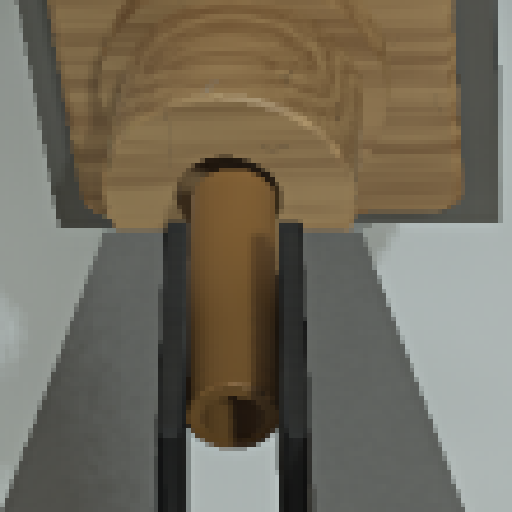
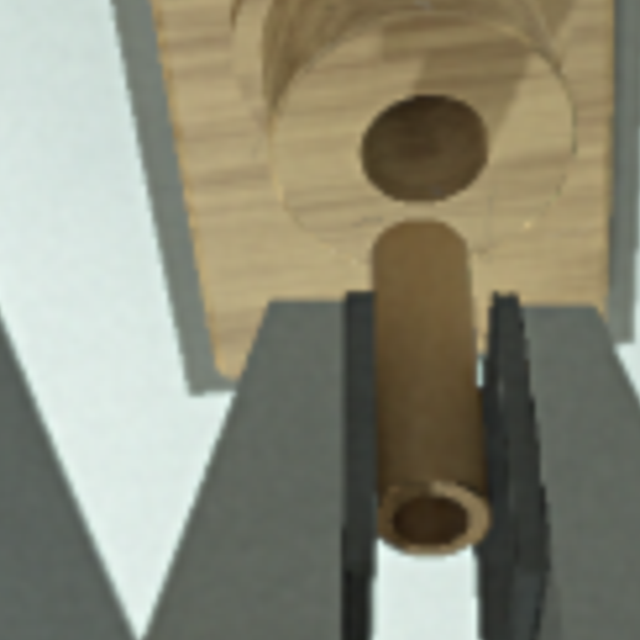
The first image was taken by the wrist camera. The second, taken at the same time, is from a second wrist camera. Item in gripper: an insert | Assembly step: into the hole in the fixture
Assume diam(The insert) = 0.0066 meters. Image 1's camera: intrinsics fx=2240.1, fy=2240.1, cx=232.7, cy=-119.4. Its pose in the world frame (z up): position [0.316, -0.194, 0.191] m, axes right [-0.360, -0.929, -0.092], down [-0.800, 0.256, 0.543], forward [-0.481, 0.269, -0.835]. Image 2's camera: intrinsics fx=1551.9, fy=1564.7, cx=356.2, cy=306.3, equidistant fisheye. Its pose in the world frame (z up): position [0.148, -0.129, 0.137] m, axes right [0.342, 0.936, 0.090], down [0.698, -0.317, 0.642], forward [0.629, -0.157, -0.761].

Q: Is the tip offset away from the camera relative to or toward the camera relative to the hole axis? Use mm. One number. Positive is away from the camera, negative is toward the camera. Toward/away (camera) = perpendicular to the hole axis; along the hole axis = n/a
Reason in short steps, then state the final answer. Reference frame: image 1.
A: Image 1: tip at [233, 201], hole at [228, 198]
Image 2: tip at [419, 258], hole at [425, 150]
Let g be the gap along the axis, d the offset away from image 1's camera, and s the offset to the right in image 1
s ≈ 0.4 mm
In image 1 it looks 0.2 mm out along the axis: 0.66 g + 0.75 d = 0.2
In image 2 it looks 6.8 mm out along the axis: 0.58 g - 0.77 d - 0.27 s = 6.8
Solving: g = 5.7 mm, d = -4.7 mm
So: -4.7
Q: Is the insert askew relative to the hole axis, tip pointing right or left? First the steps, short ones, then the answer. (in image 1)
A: Tip at [233, 201]
20 mm back along its center line: [233, 387]
If it were straight, that would be at [207, 387]
The difference has a component of 25.6 px right
At about 14.06 px/mm, that's 25.6 / 14.06 = 1.8 mm
Its rear end leans asin(1.8 / 20) = 5° that way, so its tip points left
So: Left
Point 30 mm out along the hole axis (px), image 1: [189, 478]
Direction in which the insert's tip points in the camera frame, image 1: [0.00, -0.54, 0.84]
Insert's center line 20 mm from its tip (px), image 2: [429, 482]
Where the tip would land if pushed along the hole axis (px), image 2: [409, 207]
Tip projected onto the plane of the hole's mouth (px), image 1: [239, 154]
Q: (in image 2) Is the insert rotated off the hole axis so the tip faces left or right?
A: Right
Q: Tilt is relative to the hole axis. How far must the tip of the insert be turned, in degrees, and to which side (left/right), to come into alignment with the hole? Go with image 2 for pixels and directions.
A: 5 degrees, left
